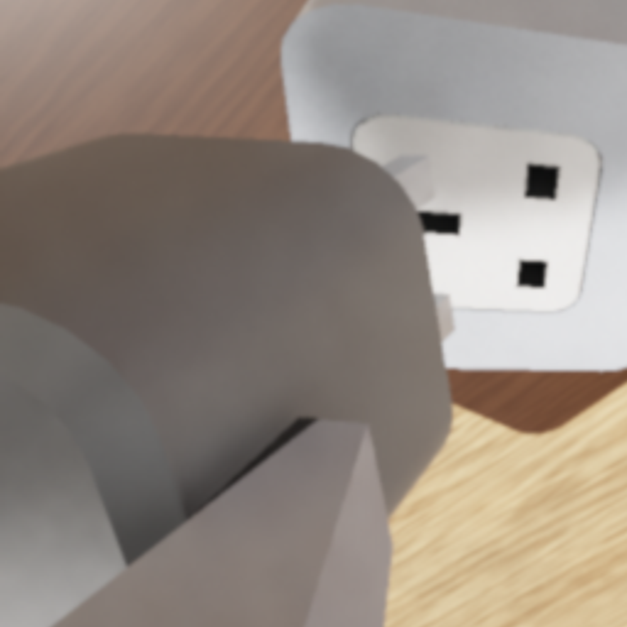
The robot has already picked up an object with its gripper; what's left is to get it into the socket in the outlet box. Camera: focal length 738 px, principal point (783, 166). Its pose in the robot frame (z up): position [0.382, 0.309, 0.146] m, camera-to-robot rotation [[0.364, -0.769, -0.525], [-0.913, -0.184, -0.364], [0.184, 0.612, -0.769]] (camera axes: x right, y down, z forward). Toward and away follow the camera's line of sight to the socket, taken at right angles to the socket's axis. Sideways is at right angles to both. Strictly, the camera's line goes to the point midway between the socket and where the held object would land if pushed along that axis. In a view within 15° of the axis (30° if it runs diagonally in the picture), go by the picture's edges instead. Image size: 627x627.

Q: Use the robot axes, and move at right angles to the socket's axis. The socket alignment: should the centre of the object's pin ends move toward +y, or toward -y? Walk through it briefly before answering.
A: Move to the right ≈ 14.7 mm, along [-0.08, -1.00, 0.00]
Move further from the camera ≈ 3.7 mm, along [-1.00, 0.08, 0.00]
y: 14.7 × -1.0 + 3.7 × 0.08 = -14.4 mm
=> -y
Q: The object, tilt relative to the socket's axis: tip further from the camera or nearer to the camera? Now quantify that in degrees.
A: 11° further
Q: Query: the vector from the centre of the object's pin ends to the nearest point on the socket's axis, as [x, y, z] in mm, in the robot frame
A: [-4.8, -14.4, 0.0]
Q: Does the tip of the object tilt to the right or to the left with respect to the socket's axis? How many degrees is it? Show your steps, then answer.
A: Tip at (370, 240)
50 mm back along its center line: (13, 491)
If it were straight, that would be at (244, 595)
The difference has a component of 254.1 px to the left
At about 13.49 px/mm, that's 254.1 / 13.49 = 18.8 mm
Its tail end leans asin(18.8 / 50) = 22° that way, so its tip points to the right
=> 22° right
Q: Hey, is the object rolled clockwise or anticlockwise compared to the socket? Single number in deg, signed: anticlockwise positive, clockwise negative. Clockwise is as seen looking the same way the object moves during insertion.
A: +14
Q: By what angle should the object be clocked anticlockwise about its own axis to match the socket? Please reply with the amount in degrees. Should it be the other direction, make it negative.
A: -14
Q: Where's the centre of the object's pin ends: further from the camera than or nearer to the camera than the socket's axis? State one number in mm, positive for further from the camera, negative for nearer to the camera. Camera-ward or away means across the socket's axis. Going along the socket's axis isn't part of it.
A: -3.7
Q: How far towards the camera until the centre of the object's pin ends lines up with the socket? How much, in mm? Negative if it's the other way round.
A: -3.7
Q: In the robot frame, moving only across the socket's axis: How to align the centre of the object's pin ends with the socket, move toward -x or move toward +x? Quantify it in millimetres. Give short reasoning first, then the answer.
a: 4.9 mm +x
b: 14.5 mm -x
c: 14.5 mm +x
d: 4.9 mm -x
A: Move to the right ≈ 14.7 mm, along [-0.08, -1.00, 0.00]
Move further from the camera ≈ 3.7 mm, along [-1.00, 0.08, 0.00]
x: 14.7 × -0.08 + 3.7 × -1.0 = -4.9 mm
=> d
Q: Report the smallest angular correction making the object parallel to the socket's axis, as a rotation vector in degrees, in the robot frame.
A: [21, -12, 0]
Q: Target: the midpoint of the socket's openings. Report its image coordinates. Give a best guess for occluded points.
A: (479, 226)
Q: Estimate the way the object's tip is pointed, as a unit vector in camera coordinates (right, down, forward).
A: [0.09, -0.34, 0.94]
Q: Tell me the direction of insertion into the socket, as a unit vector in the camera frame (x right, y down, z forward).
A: [-0.18, -0.61, 0.77]
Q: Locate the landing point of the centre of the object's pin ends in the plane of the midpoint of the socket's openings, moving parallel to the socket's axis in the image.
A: (388, 190)
